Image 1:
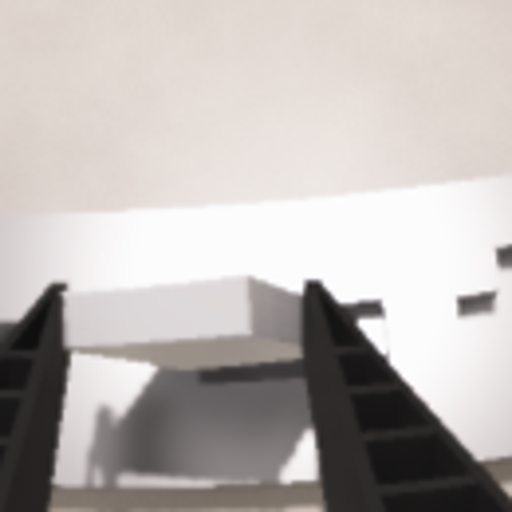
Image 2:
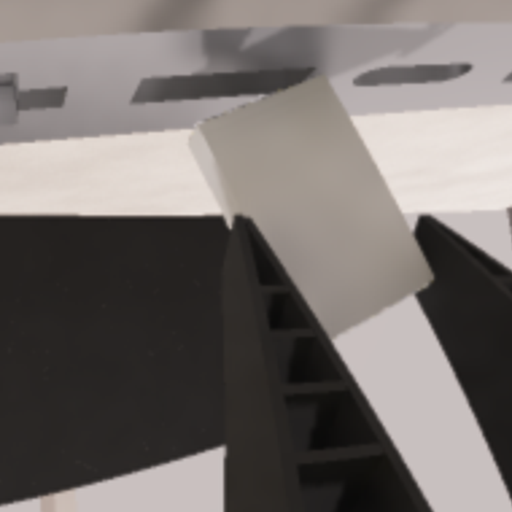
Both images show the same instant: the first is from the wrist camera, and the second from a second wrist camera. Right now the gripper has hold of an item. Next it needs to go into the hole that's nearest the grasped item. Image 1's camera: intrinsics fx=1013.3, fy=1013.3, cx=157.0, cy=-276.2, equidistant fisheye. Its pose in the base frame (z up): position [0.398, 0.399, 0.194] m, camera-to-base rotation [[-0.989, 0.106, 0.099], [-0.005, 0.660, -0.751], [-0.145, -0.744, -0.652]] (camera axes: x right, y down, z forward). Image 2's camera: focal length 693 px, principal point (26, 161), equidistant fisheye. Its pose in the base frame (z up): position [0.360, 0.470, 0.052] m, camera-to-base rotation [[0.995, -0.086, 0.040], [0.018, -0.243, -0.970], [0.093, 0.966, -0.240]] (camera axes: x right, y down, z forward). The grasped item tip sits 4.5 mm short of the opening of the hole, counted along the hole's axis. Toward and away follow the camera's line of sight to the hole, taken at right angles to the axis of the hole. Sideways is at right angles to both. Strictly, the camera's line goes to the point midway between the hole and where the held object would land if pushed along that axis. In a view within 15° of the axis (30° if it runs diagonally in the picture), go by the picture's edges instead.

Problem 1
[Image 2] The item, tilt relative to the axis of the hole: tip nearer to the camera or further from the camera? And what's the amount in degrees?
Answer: further, 1°
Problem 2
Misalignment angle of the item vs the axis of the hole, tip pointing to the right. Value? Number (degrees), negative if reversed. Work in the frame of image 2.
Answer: -18
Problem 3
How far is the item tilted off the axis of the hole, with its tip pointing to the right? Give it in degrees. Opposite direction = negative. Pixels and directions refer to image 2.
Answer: -18
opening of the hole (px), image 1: (292, 342)
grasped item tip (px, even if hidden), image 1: (258, 339)
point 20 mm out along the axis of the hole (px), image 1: (289, 314)
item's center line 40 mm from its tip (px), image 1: (159, 316)
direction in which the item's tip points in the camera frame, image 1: [0.42, 0.59, 0.69]
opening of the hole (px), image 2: (222, 85)
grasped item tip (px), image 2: (256, 106)
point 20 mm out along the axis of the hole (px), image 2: (240, 193)
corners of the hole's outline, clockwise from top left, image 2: (141, 78), (317, 67), (290, 92), (129, 104)
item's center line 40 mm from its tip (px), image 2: (358, 305)
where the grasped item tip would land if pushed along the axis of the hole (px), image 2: (251, 83)
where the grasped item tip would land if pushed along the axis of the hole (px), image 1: (260, 345)
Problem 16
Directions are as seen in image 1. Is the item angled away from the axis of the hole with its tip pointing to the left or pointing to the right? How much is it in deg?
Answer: right, 17°
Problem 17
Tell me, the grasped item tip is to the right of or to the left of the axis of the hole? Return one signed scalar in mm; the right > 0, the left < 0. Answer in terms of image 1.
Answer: -5.7
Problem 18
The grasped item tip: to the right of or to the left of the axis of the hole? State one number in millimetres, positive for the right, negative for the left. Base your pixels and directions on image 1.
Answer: -5.7
